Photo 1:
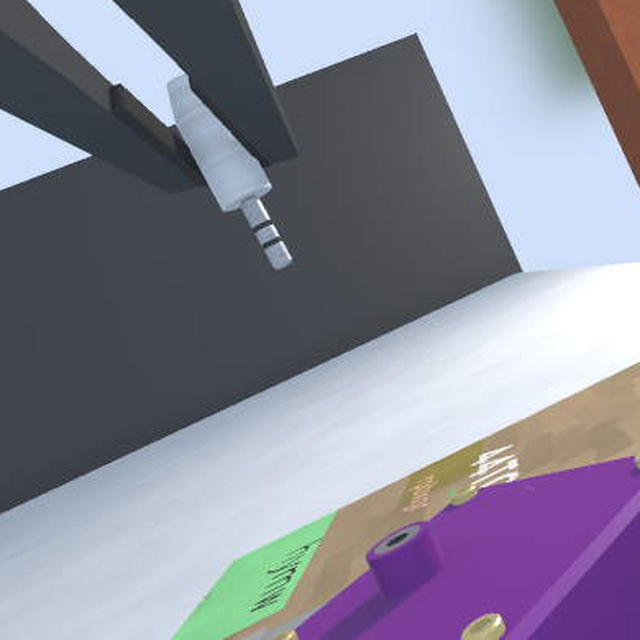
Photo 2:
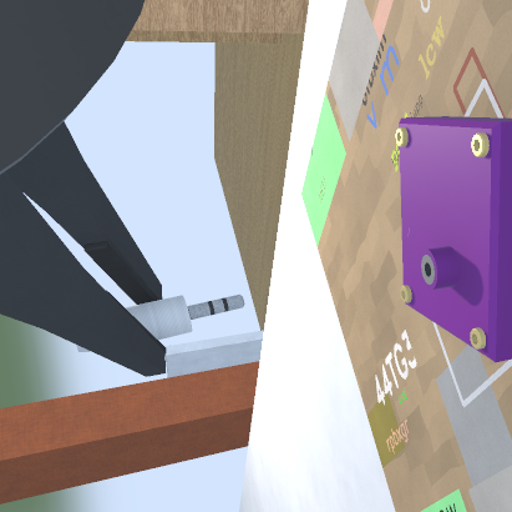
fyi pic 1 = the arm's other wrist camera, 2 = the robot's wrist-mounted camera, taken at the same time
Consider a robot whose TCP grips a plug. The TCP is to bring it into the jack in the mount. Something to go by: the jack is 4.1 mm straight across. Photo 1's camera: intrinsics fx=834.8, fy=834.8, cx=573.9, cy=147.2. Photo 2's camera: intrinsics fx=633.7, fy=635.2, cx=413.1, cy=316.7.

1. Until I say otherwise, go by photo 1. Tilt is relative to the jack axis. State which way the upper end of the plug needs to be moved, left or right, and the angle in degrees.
Right, 5 degrees
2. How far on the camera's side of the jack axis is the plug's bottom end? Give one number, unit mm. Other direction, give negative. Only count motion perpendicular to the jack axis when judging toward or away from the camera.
-3
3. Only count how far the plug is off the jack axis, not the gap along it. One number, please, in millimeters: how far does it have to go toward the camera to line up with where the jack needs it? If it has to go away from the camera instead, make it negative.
+3 mm
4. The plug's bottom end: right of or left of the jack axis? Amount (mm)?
right, 1 mm
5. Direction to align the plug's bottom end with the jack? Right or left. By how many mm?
left, 1 mm
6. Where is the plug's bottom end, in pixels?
(284, 266)
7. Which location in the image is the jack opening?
(397, 539)
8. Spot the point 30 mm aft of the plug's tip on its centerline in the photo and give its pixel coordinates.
(206, 122)
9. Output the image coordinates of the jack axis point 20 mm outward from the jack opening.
(351, 432)
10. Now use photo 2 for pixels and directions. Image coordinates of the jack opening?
(427, 269)
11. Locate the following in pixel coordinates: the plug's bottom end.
(243, 300)
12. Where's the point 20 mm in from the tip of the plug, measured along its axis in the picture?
(161, 319)
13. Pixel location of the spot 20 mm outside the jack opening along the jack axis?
(361, 279)
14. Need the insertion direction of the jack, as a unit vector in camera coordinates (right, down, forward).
[0.91, -0.16, 0.39]
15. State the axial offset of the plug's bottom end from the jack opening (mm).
52 mm
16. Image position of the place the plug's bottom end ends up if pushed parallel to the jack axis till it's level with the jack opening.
(425, 274)
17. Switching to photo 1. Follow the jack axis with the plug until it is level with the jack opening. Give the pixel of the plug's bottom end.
(399, 534)
